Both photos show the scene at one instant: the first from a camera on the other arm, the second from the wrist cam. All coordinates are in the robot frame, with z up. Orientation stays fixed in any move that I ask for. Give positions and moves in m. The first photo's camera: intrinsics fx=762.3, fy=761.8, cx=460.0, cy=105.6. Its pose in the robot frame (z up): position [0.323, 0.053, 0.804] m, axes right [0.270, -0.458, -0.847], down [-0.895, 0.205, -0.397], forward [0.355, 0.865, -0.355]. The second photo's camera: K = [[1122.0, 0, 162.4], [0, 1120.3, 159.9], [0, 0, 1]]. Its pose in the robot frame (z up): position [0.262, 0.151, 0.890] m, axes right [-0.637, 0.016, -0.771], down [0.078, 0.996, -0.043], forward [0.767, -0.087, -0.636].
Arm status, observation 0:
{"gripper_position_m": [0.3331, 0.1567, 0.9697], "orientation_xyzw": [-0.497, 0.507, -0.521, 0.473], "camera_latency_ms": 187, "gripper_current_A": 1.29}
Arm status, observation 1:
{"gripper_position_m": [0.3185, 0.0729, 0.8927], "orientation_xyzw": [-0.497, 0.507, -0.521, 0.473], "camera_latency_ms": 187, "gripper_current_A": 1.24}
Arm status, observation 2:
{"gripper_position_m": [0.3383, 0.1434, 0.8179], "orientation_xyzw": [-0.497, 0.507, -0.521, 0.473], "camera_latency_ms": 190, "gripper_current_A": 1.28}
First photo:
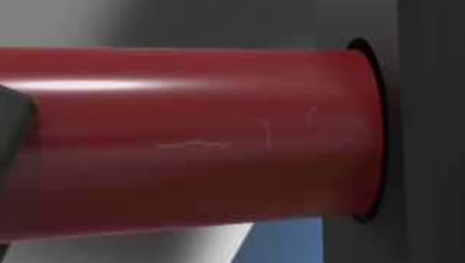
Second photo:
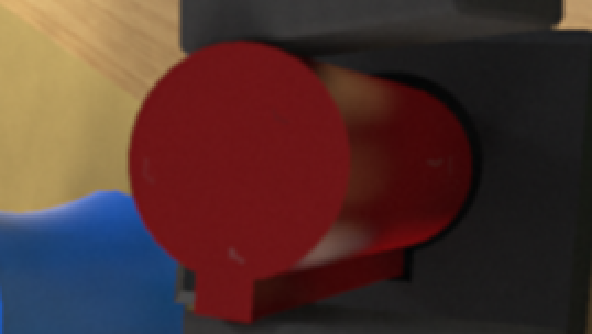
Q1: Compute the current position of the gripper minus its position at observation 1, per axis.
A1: [0.0198, 0.0705, -0.0748]
